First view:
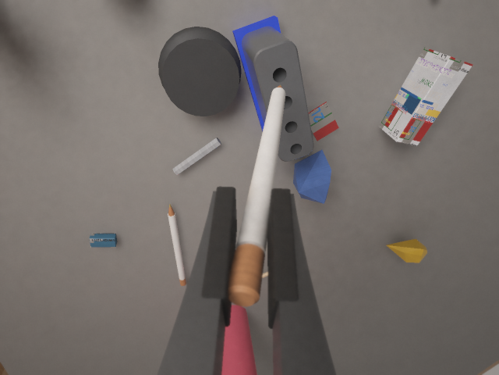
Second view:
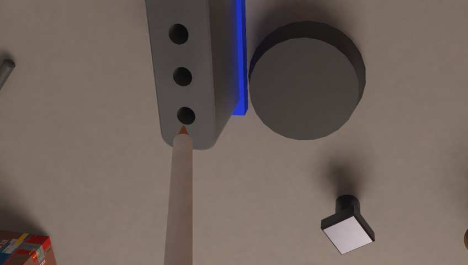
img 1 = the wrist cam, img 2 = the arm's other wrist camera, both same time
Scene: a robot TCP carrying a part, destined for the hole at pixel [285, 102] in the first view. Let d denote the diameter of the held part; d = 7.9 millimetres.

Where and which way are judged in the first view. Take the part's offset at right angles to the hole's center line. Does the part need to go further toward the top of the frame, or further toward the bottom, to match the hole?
Further toward the bottom

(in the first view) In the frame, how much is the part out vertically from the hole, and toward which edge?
16.3 mm, toward the top edge

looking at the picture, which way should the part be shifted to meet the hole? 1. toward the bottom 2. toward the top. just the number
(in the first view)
1

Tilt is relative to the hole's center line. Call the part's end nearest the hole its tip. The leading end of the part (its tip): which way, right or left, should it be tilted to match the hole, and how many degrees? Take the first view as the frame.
Left, 18°

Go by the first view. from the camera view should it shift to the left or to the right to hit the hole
to the right

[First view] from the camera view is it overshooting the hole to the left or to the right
to the left

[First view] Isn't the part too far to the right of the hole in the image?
No
